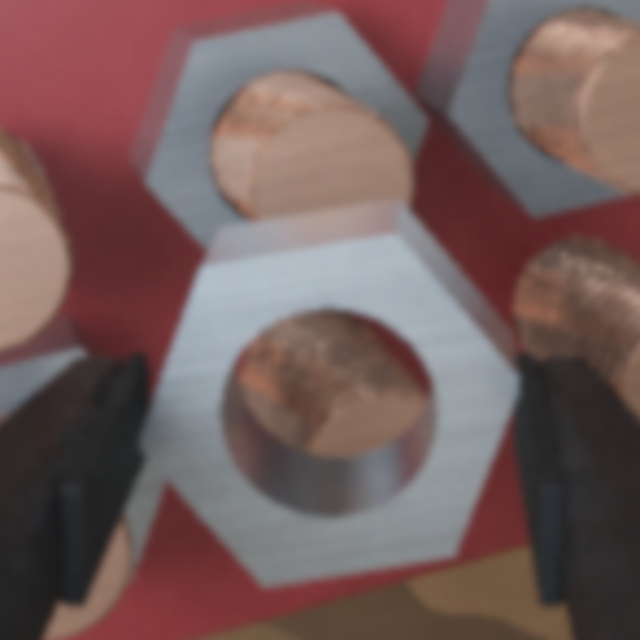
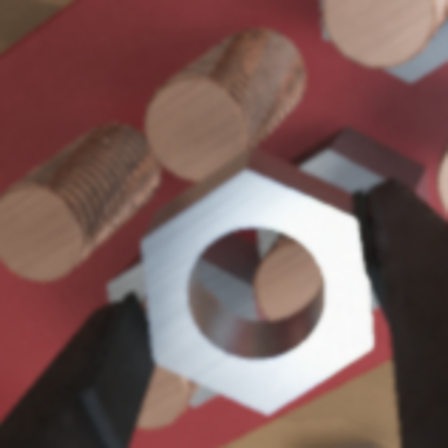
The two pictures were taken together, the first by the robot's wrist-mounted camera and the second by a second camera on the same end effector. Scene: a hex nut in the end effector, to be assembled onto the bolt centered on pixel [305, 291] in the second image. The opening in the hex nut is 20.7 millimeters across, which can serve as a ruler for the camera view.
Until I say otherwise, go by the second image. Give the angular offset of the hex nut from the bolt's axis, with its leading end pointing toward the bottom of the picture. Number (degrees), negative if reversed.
6

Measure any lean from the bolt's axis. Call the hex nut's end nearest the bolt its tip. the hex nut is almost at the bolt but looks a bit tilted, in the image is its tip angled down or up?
its tip is angled down.

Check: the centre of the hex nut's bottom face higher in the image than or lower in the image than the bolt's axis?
Higher

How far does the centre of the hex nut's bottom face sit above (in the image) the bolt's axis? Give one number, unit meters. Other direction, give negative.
0.0145

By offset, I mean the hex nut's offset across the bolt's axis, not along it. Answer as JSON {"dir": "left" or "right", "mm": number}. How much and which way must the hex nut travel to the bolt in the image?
{"dir": "right", "mm": 2.0}

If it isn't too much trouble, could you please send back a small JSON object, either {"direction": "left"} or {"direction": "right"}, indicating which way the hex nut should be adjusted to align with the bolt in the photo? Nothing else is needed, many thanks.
{"direction": "right"}

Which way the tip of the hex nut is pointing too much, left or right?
It points too much to the left.

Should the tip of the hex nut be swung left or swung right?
It should be swung right.
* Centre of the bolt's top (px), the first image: (334, 189)
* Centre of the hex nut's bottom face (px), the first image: (336, 361)
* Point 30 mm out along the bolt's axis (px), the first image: (403, 249)
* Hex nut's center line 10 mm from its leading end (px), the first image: (332, 391)
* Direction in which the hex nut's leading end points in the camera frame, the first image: [0.00, -0.16, 0.99]
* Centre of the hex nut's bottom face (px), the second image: (261, 258)
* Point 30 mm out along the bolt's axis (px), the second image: (256, 372)
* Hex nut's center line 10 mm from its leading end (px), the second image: (259, 278)
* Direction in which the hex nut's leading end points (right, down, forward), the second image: [0.00, -0.16, 0.99]
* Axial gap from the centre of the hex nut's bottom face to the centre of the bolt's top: 0.0200 m
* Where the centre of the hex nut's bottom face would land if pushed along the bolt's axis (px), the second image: (294, 214)
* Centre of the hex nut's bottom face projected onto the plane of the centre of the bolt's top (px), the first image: (296, 311)
